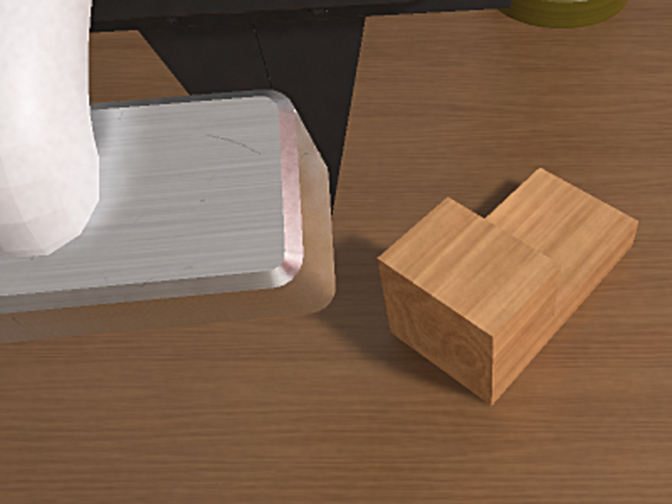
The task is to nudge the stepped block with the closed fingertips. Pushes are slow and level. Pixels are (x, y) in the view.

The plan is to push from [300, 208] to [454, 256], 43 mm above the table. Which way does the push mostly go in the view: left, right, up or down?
right

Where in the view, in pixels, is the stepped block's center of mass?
[498, 280]

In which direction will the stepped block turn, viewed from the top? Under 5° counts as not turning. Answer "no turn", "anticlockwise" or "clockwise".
anticlockwise
